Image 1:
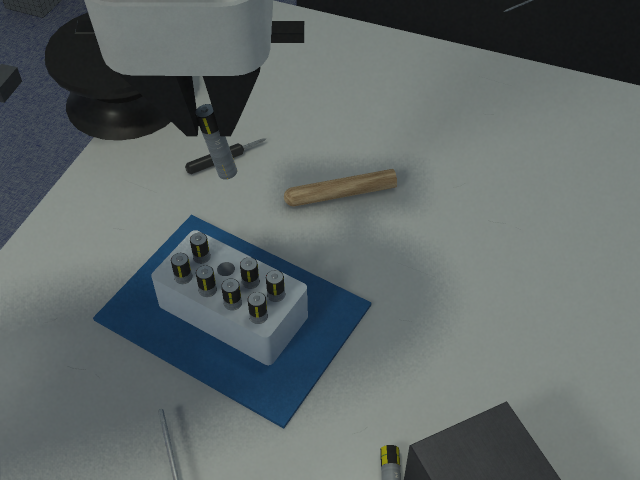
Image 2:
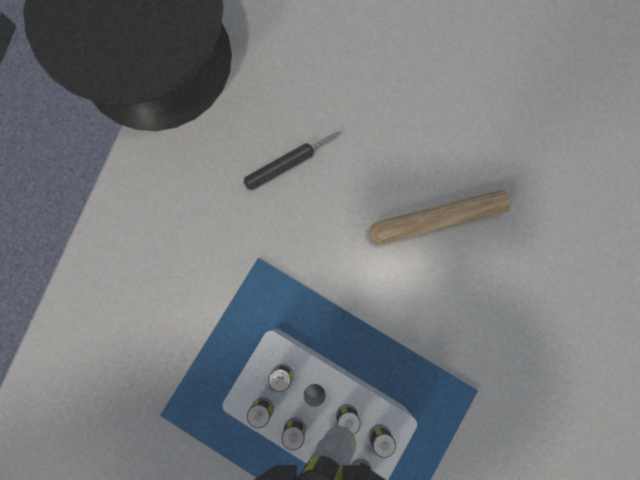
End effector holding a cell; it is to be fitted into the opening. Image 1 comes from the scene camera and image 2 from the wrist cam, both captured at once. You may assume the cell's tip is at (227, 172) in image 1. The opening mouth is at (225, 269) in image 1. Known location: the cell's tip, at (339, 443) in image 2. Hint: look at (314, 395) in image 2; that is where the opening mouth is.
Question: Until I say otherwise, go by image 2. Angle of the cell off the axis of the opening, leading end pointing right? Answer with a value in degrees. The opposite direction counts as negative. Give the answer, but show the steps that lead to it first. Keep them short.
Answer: Leading end at (339, 443)
30 mm back along its center line: (324, 474)
If it were straight, that would be at (344, 475)
The difference has a component of 20.0 px left
At about 3.94 px/mm, that's 20.0 / 3.94 = 5.1 mm
Its back end leans asin(5.1 / 30) = 10° that way, so its leading end points right
So: 10
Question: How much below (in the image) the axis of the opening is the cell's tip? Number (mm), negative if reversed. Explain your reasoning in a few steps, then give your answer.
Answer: Leading end at (339, 443), opening at (314, 395)
Gap along the axis ≈ 83.8 mm
Pushed straight in, it lands at (332, 396)
Its miss has a component of 1.0 px down in the image
Scale that way ≈ 2.13 px/mm
Offset = 1.0 / 2.13 = 0.5 mm
So: 0.5
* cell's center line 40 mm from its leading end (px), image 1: (207, 116)
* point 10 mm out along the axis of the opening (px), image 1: (224, 258)
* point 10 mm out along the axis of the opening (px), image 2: (314, 399)
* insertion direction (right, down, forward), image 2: [0.00, 0.15, 0.99]
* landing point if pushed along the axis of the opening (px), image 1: (240, 269)
